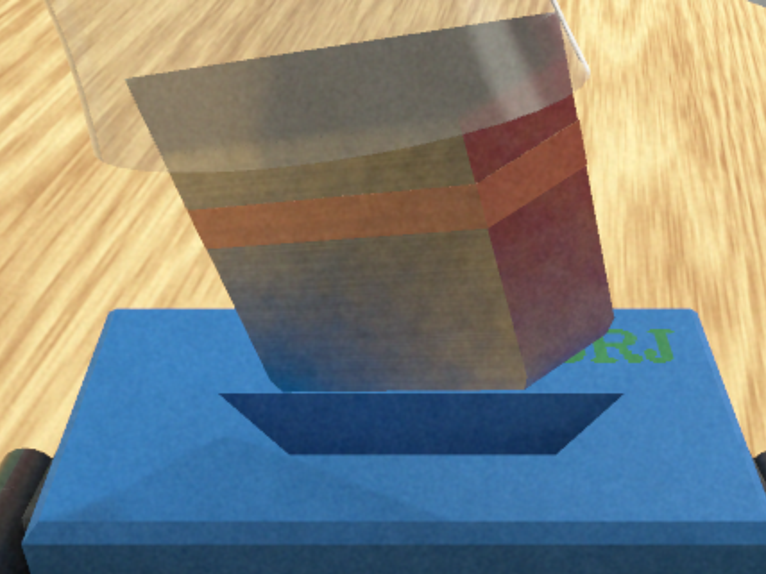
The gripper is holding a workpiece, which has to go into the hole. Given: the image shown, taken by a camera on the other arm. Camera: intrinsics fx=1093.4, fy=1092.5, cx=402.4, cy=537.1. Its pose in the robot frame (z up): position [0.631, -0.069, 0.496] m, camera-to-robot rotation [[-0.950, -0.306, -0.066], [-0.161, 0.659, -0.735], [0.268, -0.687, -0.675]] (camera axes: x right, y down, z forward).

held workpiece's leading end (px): (409, 364)
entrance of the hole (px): (421, 422)
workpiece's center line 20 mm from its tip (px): (336, 163)
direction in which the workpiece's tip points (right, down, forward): [0.28, 0.66, 0.70]
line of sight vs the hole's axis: 53 deg
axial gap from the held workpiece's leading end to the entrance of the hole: 11 mm
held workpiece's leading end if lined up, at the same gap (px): (423, 326)
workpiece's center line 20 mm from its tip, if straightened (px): (410, 144)
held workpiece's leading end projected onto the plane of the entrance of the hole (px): (408, 462)

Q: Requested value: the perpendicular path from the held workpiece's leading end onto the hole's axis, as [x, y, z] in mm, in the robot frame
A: [-0.3, -6.4, 0.2]

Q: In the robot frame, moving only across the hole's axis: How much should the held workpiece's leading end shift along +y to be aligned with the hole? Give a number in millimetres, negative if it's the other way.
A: -6

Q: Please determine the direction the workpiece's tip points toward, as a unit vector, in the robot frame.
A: [-0.51, -0.13, -0.85]

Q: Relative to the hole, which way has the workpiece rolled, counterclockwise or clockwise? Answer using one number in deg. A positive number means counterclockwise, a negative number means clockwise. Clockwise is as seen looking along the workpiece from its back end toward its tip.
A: -19

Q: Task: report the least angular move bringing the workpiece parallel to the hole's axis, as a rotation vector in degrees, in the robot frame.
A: [6, -16, -2]

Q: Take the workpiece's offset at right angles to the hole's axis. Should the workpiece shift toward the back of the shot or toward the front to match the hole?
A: Toward the back

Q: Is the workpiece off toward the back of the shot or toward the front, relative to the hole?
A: Toward the front

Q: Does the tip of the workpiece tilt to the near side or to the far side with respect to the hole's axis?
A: far side

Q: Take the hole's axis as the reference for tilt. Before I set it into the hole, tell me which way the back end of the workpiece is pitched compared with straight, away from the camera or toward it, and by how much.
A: Toward the camera by 4°

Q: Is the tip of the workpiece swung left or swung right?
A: It's swung right.

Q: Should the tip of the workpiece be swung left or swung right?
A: It should be swung left.
